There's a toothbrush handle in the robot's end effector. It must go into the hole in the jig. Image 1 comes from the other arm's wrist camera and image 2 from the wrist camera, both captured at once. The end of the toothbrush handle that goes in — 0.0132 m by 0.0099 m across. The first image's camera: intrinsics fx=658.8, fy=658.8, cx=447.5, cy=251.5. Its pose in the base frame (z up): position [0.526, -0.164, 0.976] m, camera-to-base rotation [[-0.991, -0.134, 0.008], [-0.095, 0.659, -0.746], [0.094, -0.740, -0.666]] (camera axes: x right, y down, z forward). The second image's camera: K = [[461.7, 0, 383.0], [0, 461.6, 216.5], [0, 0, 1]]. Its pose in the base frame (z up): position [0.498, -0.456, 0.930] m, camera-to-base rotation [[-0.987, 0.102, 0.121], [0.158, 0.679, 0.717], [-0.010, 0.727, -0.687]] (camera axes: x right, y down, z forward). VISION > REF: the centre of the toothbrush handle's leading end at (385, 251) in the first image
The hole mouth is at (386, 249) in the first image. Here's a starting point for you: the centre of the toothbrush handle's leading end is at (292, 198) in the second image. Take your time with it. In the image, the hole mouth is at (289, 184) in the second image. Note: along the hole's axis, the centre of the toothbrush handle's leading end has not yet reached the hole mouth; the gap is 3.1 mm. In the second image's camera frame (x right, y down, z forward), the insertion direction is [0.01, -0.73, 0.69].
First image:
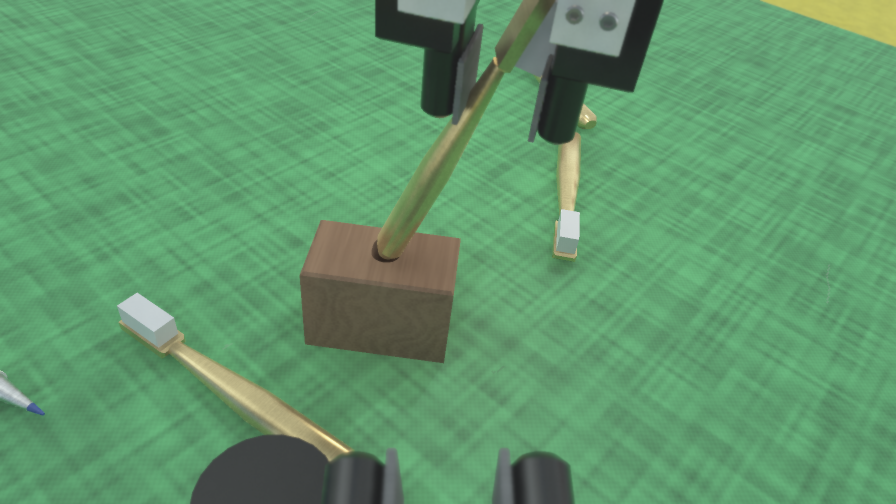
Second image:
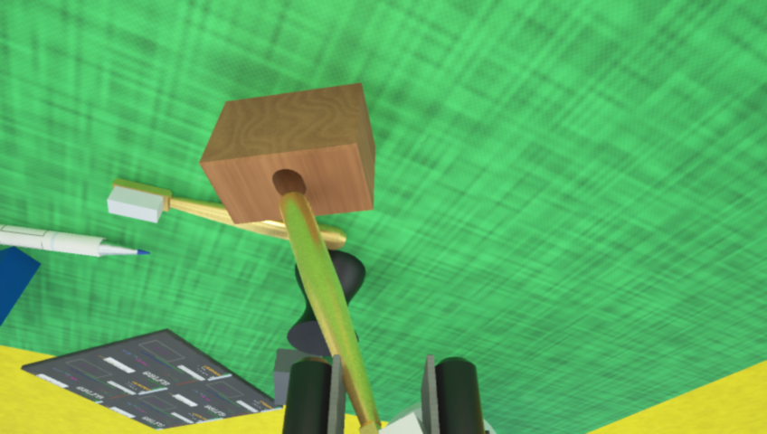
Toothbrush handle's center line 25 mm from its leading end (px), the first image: (413, 206)
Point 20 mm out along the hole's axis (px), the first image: (388, 208)
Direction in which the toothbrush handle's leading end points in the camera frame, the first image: [-0.44, 0.63, 0.64]
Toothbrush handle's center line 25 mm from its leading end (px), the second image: (309, 246)
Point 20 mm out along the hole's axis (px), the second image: (280, 225)
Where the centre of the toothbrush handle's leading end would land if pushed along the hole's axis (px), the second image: (293, 192)
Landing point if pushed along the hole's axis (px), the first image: (385, 257)
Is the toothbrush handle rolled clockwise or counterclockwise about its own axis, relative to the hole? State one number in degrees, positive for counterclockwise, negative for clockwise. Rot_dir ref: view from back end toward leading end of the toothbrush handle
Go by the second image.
9
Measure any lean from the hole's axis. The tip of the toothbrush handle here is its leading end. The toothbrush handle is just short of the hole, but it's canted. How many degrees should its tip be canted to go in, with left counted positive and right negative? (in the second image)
-20°
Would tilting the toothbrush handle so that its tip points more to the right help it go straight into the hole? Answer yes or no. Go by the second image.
yes
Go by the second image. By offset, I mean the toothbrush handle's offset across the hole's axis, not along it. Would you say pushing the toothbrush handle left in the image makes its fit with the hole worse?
No
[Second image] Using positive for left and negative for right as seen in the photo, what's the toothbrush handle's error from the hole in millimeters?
-2 mm
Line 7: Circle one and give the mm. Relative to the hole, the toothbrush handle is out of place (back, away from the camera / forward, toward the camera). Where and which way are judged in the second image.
Back, away from the camera, 4 mm
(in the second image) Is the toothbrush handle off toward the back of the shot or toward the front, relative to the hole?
Toward the back
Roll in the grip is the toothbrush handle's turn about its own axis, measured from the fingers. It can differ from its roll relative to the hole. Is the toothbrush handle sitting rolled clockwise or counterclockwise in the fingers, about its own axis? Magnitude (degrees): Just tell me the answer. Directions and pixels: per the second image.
18° counterclockwise
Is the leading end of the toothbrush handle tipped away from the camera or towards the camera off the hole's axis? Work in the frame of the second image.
Away
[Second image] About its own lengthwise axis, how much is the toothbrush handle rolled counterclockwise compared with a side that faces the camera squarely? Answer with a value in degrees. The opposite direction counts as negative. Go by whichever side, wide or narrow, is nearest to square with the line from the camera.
12
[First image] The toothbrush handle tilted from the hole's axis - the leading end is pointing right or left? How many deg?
21° left
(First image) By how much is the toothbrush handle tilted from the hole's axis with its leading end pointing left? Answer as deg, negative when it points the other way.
21
